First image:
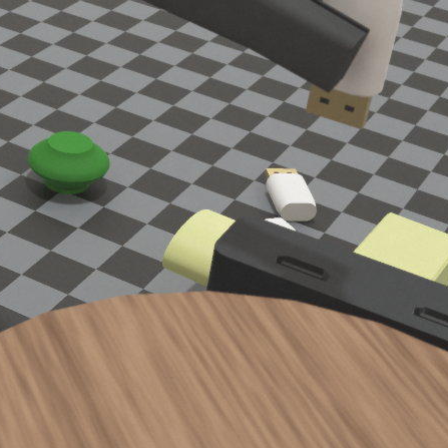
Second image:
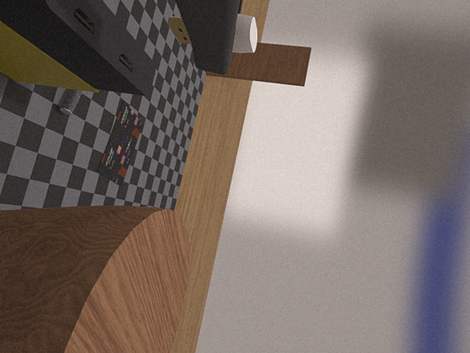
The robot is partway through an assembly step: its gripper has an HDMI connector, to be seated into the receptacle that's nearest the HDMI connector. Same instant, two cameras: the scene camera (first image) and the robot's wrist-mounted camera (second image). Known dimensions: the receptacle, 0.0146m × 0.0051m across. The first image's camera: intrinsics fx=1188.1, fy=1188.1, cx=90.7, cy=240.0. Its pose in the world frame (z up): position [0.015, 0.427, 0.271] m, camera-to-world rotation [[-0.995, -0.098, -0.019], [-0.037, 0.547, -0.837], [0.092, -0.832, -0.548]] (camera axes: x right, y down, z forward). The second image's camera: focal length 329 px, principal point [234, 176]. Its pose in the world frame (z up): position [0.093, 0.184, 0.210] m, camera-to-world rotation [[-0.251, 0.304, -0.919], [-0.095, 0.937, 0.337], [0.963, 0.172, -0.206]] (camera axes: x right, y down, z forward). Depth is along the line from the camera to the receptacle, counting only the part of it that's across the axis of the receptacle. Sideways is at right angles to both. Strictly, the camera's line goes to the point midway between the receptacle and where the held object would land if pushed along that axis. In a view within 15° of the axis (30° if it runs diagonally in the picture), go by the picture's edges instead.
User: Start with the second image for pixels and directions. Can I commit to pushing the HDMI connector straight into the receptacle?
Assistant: Yes. It's lined up and straight, so guide it straight in.
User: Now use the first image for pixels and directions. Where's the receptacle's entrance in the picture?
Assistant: [302, 267]
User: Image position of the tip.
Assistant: [336, 117]
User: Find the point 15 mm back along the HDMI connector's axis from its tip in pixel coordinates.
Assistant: [349, 59]
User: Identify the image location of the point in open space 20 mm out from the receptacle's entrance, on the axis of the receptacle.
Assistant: [318, 200]
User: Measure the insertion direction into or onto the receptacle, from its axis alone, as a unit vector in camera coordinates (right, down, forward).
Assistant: [-0.09, 0.83, 0.55]
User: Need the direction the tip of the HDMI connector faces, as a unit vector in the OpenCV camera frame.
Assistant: [-0.09, 0.83, 0.55]
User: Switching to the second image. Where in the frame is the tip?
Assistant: [174, 28]
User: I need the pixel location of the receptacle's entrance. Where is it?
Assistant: [85, 21]
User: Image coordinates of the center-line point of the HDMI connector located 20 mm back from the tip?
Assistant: [220, 32]
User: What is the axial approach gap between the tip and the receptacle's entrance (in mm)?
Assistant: 43
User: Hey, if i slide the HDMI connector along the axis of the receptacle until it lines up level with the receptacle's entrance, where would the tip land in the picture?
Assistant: [85, 20]
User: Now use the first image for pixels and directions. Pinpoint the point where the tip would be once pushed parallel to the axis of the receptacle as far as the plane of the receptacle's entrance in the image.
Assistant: [301, 267]
